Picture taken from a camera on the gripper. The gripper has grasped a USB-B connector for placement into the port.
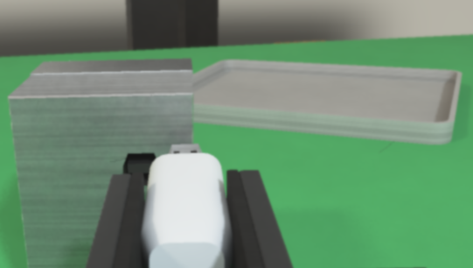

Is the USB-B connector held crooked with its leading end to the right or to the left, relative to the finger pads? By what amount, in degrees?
0°

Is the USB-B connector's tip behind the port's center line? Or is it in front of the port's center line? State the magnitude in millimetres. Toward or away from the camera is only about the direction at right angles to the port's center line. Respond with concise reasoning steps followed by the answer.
Leading end at (185, 160), port at (141, 169)
Gap along the axis ≈ 7.0 mm
Pushed straight in, it lands at (185, 150)
Its miss has a component of 22.2 px toward the viewer
Scale that way ≈ 4.2 px/mm
Offset = 22.2 / 4.2 = 5.3 mm
Final answer: 5.3 mm in front

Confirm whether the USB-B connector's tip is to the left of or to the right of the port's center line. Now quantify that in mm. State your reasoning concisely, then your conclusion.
Leading end at (185, 160), port at (141, 169)
Gap along the axis ≈ 7.0 mm
Pushed straight in, it lands at (185, 150)
Its miss has a component of 42.3 px to the right
Scale that way ≈ 4.41 px/mm
Offset = 42.3 / 4.41 = 9.6 mm
Final answer: 9.6 mm right
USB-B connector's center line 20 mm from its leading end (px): (185, 194)
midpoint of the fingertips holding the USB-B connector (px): (186, 217)
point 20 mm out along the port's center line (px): (136, 202)
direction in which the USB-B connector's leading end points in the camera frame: [0.05, -0.39, 0.92]
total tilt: 1°
